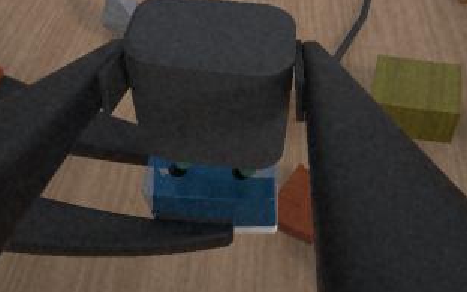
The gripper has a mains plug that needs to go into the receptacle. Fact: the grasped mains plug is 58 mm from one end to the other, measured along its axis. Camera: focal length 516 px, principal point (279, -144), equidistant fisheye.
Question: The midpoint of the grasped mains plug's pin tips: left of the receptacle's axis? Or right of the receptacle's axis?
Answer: right
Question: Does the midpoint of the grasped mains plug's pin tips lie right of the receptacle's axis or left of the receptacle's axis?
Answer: right
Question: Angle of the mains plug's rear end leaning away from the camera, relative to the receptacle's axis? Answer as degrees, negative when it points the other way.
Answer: -1
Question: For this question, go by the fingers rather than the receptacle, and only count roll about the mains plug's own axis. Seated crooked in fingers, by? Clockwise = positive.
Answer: +2°
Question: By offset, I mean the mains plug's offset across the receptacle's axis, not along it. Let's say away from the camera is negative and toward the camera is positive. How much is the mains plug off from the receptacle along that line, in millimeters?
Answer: +0.9 mm
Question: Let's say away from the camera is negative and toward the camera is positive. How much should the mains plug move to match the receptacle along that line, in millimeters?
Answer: -0.9 mm
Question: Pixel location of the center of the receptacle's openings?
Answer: (209, 171)
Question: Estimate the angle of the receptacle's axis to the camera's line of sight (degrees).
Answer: 33°
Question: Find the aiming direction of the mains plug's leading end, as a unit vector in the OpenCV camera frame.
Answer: [-0.06, 0.92, 0.40]
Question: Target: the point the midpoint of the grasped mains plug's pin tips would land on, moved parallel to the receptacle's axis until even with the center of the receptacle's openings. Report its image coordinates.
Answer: (216, 172)
